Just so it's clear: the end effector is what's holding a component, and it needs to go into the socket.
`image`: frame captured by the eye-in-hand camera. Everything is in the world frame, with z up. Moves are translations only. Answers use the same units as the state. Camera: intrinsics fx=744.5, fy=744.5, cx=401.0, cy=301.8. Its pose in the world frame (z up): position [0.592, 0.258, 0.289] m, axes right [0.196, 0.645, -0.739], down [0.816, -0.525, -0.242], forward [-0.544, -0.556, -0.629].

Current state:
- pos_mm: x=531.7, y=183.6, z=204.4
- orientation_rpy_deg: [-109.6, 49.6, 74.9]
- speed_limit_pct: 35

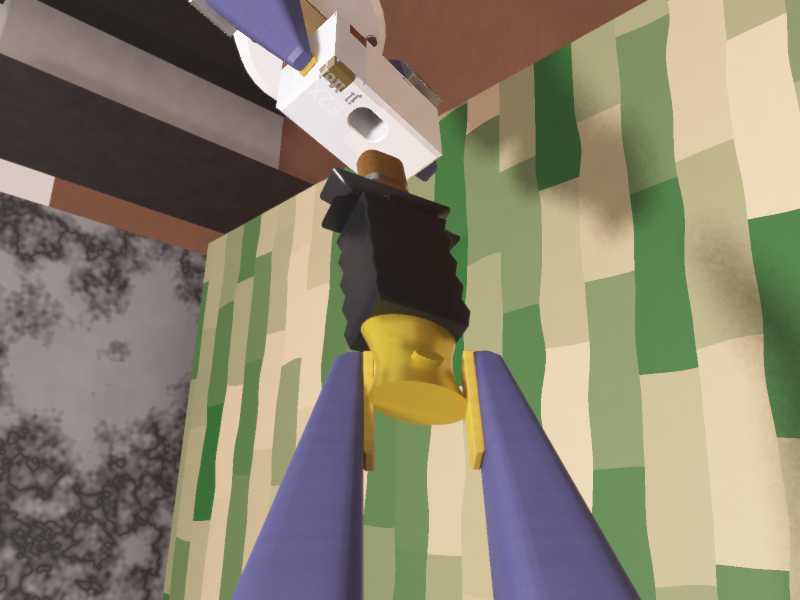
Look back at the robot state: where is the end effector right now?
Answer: x=531.7, y=183.6, z=204.4

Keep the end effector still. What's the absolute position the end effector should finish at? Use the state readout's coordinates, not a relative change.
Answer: x=531.7, y=183.6, z=204.4

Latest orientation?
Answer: [-109.6, 49.6, 74.9]
